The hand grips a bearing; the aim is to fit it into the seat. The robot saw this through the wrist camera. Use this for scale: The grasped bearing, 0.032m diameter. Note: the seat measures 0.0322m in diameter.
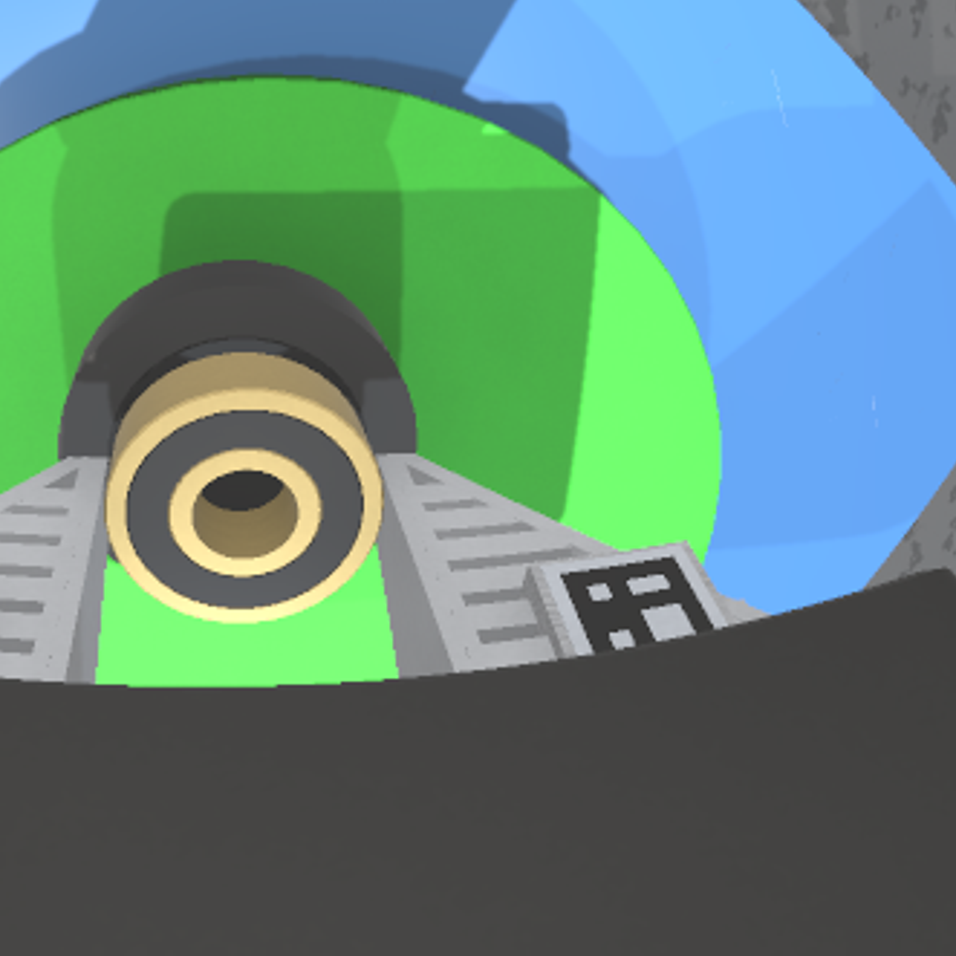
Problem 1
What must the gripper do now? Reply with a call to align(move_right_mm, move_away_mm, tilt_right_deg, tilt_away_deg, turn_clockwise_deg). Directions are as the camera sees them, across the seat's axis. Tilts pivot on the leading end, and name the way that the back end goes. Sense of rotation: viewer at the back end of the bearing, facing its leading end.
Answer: align(-0.1, 0.0, -1, 0, 0)

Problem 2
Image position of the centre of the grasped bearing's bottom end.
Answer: (240, 470)

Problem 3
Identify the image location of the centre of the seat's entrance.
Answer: (238, 457)

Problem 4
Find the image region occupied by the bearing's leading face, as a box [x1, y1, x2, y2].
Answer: [112, 352, 367, 573]

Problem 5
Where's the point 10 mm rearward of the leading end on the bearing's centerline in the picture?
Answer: (244, 510)

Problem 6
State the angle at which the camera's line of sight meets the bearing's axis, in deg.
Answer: 28

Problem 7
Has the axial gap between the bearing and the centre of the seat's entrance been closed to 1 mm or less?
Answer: no

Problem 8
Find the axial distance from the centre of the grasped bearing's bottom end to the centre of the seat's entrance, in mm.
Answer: 3.7

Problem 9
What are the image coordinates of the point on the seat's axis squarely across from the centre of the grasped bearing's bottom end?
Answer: (239, 470)

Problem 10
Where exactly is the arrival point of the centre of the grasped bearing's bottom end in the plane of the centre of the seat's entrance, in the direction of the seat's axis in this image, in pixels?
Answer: (239, 457)

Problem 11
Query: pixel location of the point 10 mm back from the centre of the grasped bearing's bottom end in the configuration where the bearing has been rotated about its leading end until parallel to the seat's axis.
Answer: (243, 510)
